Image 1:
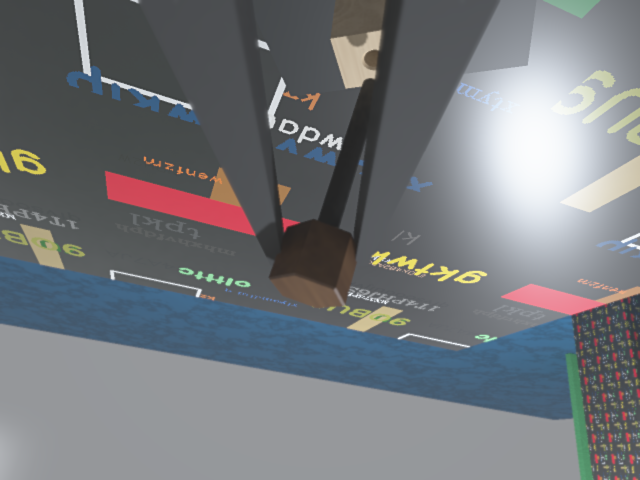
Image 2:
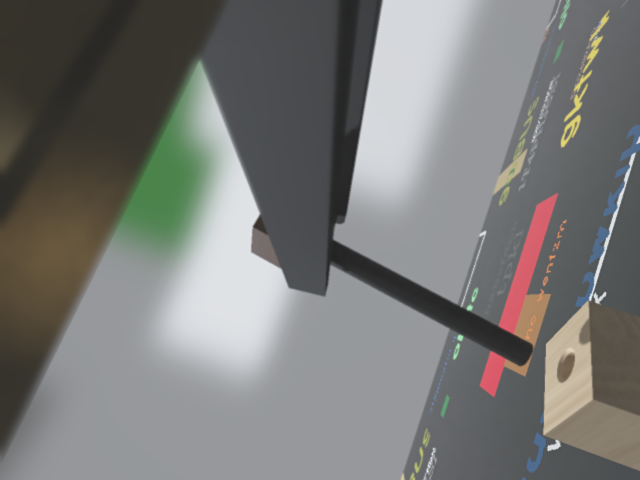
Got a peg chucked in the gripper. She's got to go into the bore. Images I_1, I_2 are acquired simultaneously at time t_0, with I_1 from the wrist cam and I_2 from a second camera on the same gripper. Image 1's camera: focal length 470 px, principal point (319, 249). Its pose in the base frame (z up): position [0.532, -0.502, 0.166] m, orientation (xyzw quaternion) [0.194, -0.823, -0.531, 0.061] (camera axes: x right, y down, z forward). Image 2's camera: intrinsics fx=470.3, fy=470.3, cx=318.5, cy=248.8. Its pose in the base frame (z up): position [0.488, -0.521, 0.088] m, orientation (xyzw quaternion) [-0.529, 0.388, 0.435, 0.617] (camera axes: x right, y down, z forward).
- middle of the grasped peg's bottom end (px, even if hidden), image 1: (372, 84)
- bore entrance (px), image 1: (374, 60)
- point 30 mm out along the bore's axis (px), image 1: (369, 130)
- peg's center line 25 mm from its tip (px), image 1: (354, 142)
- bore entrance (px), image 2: (565, 365)
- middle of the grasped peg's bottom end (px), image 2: (527, 355)
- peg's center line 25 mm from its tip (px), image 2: (436, 307)
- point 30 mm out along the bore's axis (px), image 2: (445, 323)
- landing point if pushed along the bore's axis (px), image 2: (559, 367)
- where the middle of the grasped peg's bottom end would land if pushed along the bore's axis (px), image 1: (373, 67)
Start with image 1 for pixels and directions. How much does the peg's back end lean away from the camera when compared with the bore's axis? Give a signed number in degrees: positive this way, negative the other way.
-1
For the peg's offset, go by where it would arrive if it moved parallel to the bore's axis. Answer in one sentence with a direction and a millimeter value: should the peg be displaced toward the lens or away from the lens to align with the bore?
It should be displaced 3.0 mm toward the lens.
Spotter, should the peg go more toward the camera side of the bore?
Yes
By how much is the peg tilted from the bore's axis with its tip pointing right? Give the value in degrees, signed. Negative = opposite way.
10
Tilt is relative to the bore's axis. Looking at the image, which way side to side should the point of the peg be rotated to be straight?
Left
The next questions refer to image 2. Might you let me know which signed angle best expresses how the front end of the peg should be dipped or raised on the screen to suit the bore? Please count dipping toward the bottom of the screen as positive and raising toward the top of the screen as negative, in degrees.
-9°
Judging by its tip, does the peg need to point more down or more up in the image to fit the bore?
up
